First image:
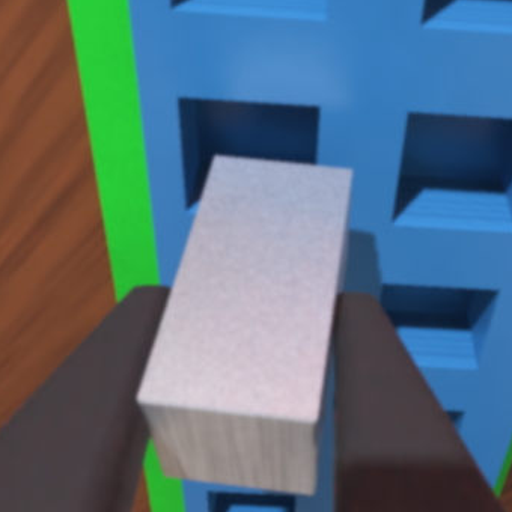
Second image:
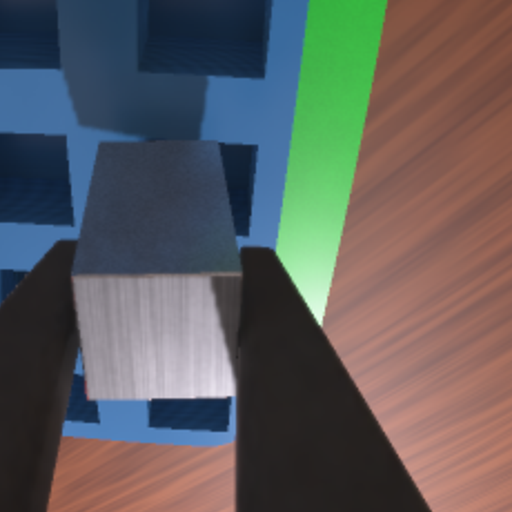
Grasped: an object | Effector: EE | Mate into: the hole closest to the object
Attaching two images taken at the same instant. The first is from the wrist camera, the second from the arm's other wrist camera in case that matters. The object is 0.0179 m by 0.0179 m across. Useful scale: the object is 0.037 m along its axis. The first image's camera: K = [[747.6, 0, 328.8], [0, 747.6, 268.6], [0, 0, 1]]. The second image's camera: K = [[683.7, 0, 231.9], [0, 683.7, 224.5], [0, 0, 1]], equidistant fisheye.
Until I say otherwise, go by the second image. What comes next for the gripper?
Swing the object's tail end 4° left and 10° away from the camera, pivoting on its tip. Shift the object 5.8 mm right and 3.0 mm away from the camera. Then push it straight in.
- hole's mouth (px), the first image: (249, 162)
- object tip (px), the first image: (285, 209)
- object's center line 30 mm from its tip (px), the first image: (244, 398)
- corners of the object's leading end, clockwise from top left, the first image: (215, 154), (352, 168), (346, 258), (226, 245)
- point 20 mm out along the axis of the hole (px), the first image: (233, 251)
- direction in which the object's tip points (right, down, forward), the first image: [0.12, -0.76, 0.64]
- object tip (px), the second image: (159, 193)
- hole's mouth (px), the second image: (196, 189)
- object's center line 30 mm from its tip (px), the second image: (159, 307)
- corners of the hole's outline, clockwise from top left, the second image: (138, 138), (258, 145), (248, 236), (140, 230)
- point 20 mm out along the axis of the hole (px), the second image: (188, 272)
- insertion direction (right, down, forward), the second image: [0.01, -0.63, 0.77]
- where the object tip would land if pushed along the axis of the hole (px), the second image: (163, 171)
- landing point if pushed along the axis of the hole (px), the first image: (287, 185)

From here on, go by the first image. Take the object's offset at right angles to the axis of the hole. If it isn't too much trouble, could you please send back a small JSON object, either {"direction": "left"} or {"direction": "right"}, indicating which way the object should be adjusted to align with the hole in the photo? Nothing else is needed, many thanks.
{"direction": "left"}
